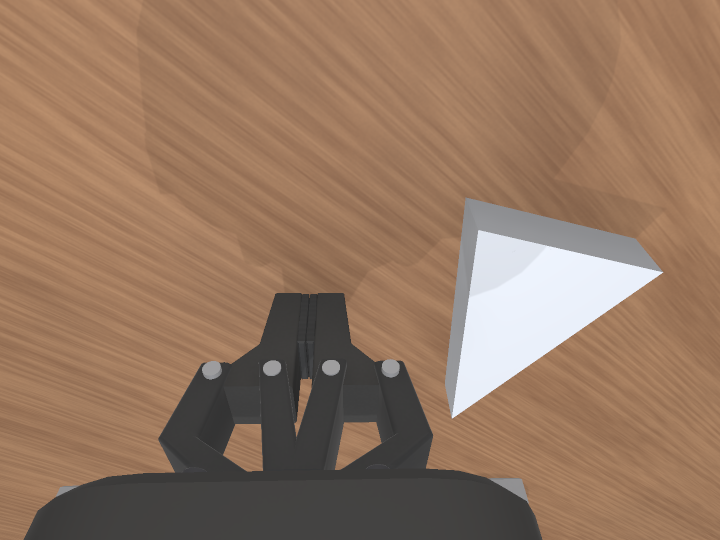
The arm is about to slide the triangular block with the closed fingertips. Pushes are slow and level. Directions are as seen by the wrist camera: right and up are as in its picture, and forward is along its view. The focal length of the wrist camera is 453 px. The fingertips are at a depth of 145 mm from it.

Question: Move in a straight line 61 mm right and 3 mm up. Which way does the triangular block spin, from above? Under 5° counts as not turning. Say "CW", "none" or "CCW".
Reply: none

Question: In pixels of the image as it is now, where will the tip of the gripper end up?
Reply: (500, 304)

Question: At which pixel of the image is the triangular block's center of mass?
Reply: (516, 303)

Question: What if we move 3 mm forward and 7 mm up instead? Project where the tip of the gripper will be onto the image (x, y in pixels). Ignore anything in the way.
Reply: (312, 289)

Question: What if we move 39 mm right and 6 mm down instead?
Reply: (432, 329)

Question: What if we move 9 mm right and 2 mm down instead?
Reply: (338, 318)
